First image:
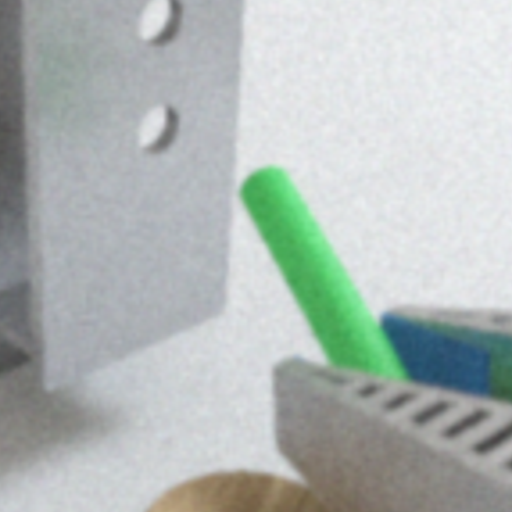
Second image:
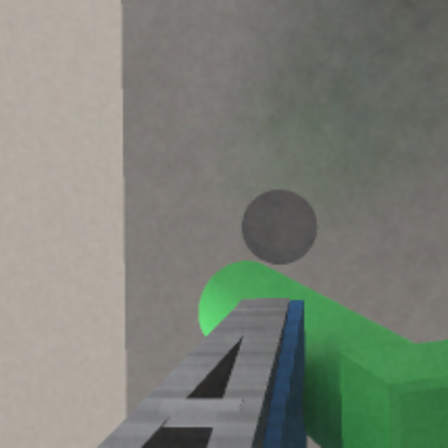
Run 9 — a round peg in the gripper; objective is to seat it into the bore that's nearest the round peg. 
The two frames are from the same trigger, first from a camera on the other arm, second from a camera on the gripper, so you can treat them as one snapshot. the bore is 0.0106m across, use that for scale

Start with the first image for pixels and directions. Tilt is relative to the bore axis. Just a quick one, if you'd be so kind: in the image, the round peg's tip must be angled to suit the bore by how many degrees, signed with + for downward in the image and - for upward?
+22°
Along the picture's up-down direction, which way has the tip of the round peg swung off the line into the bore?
Upward
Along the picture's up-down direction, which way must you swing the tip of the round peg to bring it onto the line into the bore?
Downward
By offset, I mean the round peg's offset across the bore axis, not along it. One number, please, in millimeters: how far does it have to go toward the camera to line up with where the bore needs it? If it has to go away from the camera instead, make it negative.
+1.1 mm
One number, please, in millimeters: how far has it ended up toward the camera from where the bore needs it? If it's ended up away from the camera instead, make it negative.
-1.1 mm
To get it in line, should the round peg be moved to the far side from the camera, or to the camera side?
To the camera side, 1.1 mm.
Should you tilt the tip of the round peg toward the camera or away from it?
toward
